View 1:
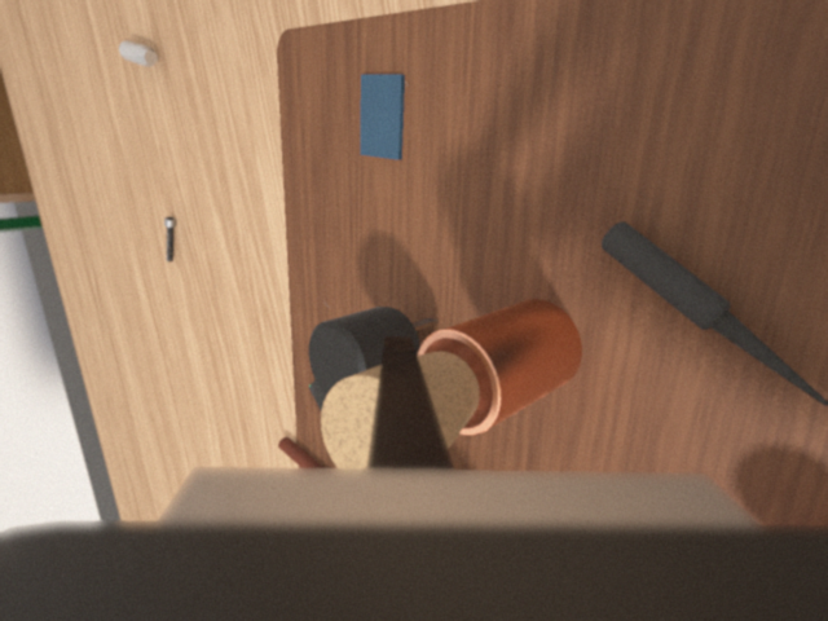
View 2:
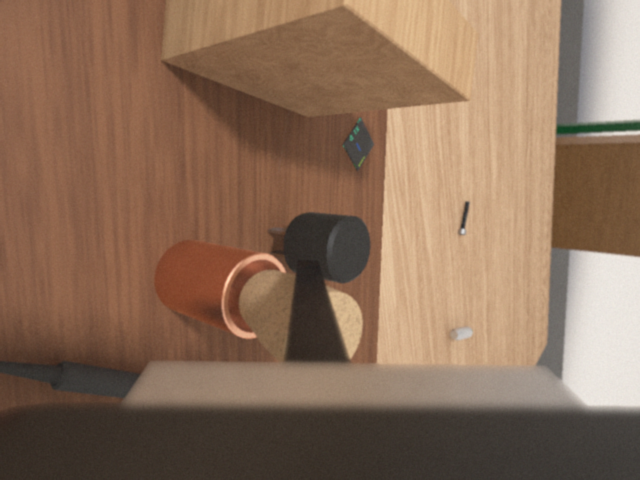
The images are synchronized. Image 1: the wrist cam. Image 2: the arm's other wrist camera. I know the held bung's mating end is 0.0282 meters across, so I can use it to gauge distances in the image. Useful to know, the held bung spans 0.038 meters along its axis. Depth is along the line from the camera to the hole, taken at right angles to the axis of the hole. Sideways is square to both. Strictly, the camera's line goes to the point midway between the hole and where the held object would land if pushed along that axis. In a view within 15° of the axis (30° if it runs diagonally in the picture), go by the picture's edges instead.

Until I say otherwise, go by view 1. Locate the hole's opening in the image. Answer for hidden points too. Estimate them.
[454, 383]

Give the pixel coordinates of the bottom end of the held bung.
[444, 388]

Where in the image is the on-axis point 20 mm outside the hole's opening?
[407, 405]

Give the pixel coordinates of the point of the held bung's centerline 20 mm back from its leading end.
[409, 410]

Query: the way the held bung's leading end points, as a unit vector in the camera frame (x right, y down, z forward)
[0.49, -0.19, 0.85]

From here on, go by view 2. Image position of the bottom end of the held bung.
[266, 298]

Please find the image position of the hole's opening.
[258, 296]

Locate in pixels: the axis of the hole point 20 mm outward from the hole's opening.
[295, 306]

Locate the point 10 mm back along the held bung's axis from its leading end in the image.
[279, 307]

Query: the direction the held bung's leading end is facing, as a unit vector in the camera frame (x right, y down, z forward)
[-0.59, -0.23, 0.77]

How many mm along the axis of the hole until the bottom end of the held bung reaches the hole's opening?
5 mm

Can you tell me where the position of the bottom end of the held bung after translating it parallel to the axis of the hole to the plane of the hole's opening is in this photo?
[258, 296]

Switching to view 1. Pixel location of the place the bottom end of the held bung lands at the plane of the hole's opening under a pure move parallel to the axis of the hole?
[454, 383]

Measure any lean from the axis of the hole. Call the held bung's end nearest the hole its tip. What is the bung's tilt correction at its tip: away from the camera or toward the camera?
The tip needs 14° toward the camera.
